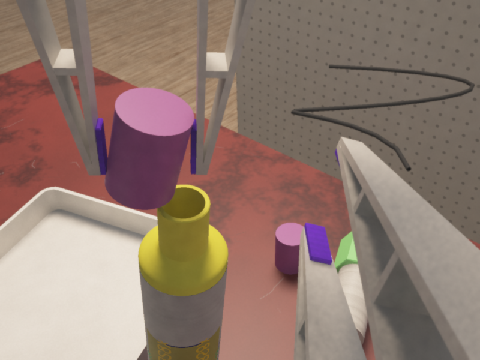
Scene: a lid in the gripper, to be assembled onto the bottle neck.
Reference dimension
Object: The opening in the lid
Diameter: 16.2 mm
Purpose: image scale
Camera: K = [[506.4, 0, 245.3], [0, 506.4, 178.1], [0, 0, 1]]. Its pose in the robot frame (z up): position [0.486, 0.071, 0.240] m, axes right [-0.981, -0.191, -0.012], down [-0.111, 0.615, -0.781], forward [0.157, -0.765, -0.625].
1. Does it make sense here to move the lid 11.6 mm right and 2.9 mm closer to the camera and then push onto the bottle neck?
Not yet. Tilt the lid's back end 11.4° left, pivoting on its leading end. Then make that move, and slide it straight on.
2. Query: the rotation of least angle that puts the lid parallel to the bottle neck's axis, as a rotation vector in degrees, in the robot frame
[-4, 11, -1]
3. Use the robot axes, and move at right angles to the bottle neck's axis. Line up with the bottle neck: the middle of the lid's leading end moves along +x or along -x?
-x
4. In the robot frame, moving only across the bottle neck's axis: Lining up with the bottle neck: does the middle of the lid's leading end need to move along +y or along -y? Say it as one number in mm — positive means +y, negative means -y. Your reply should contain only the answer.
-1.2
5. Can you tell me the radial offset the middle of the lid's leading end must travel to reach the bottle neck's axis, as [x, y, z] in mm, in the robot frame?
[-11.9, -1.2, -1.2]
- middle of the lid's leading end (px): (140, 185)
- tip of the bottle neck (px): (183, 202)
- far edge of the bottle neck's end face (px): (182, 183)
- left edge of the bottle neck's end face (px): (156, 203)
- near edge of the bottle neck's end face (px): (185, 222)
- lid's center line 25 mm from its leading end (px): (155, 112)
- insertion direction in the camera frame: [-0.08, 0.73, 0.68]
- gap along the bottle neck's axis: 4.7 mm
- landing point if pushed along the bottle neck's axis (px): (141, 196)
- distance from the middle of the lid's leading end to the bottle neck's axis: 12.0 mm
